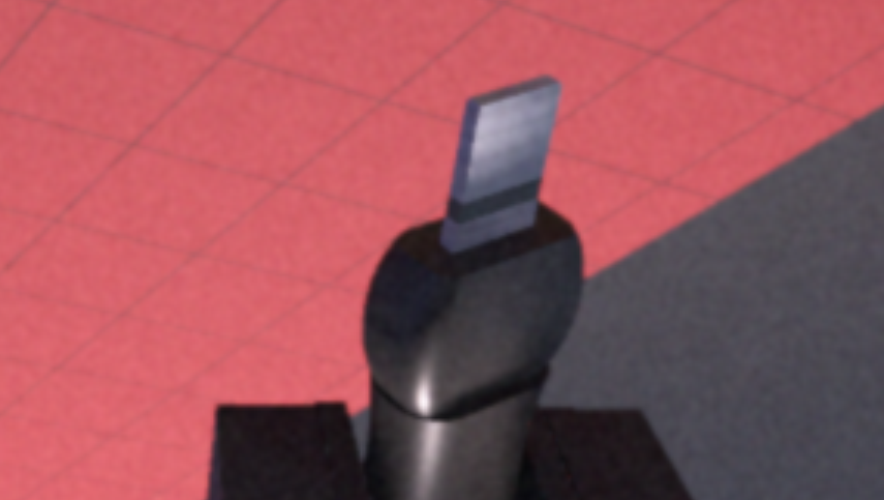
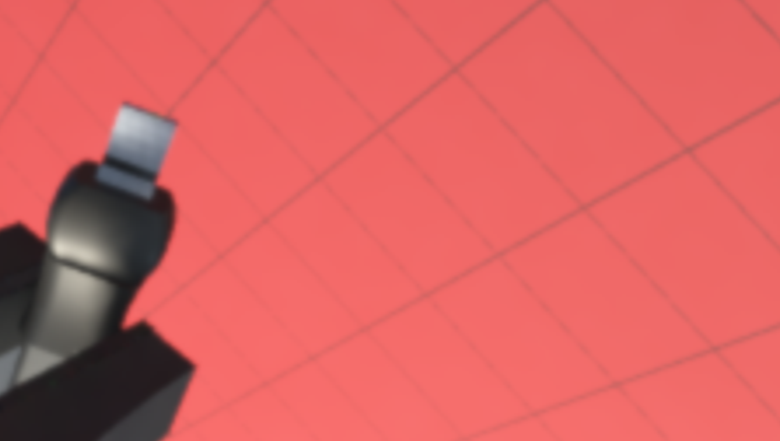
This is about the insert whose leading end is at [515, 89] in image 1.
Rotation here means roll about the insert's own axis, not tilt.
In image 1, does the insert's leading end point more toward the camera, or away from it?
Toward
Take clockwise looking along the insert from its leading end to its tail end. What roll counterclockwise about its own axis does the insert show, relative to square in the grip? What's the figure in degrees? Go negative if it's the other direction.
29
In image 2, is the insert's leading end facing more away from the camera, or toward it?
Toward
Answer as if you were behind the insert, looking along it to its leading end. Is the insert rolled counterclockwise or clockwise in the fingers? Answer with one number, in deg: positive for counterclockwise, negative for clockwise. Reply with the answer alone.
-29
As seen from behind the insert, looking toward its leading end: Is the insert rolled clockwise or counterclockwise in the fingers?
Clockwise
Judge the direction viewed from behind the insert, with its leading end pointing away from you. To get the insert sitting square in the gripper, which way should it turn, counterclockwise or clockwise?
Counterclockwise
